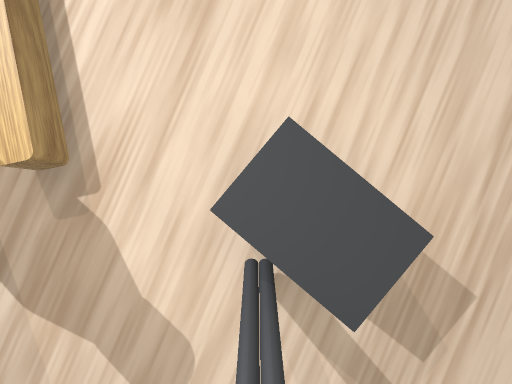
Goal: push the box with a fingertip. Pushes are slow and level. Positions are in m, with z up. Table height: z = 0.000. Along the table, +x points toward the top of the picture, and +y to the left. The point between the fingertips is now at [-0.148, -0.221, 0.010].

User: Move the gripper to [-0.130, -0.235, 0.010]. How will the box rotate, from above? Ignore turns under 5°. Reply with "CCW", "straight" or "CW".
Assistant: straight

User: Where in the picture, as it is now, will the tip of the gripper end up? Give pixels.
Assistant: [286, 232]

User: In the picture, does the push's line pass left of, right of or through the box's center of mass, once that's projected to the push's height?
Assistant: Through it

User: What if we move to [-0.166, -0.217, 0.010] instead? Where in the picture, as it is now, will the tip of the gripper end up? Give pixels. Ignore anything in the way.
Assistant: [251, 302]
